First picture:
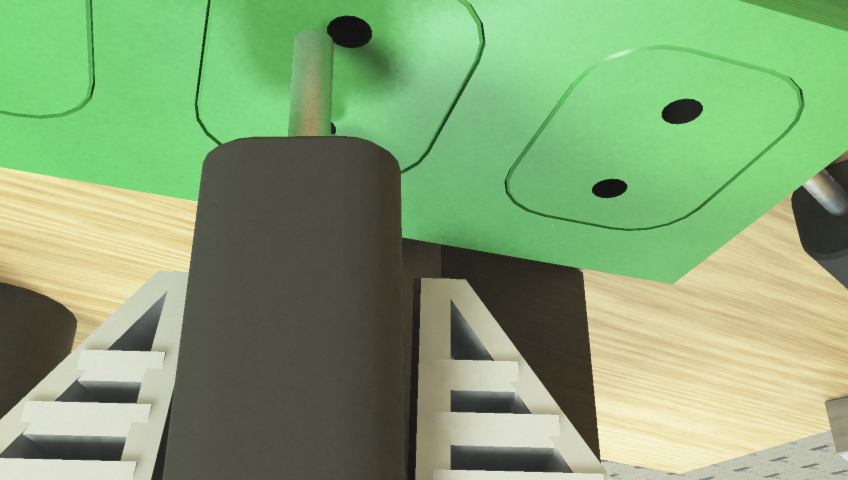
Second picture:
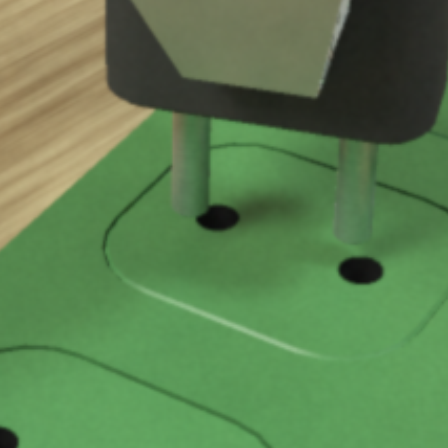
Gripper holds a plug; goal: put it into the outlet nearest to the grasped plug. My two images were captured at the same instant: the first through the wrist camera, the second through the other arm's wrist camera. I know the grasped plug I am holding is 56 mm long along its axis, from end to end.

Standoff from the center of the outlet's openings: 3 mm
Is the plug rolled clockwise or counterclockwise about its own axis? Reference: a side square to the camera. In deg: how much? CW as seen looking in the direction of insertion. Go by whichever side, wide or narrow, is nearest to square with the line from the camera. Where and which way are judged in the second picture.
Clockwise, 11°
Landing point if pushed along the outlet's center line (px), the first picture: (324, 73)
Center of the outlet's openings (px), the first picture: (331, 84)
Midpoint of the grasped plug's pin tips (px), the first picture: (322, 94)
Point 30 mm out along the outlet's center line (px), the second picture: (290, 25)
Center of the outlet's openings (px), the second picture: (287, 243)
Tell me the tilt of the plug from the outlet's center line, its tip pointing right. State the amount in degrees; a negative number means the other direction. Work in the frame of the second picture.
-2
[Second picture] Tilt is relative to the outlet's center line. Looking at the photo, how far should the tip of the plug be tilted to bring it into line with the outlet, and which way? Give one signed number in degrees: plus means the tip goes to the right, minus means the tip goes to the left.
2°
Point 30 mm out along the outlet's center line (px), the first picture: (312, 300)
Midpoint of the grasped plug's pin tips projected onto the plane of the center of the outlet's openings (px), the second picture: (270, 245)
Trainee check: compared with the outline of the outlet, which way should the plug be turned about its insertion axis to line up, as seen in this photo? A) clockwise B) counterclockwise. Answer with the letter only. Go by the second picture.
A
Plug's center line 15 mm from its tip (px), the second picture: (275, 113)
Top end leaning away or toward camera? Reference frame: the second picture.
away
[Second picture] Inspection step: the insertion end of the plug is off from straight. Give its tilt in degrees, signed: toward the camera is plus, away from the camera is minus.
2°
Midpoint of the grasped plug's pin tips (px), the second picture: (270, 222)
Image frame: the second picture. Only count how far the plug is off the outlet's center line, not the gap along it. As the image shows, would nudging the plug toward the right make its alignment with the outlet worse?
No
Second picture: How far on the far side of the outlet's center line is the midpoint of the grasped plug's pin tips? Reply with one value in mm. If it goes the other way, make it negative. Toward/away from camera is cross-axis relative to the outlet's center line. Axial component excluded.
0
